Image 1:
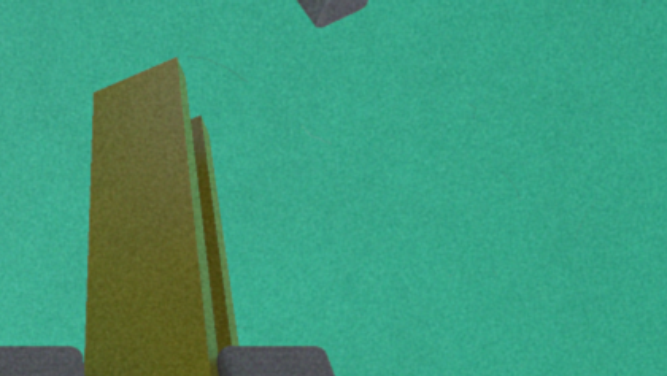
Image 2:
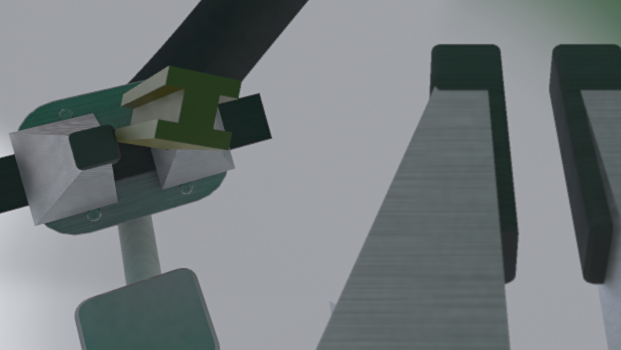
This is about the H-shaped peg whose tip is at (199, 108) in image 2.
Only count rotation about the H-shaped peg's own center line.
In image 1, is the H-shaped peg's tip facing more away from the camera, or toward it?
away

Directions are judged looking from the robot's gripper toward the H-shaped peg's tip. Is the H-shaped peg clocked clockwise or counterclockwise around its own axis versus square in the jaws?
counterclockwise
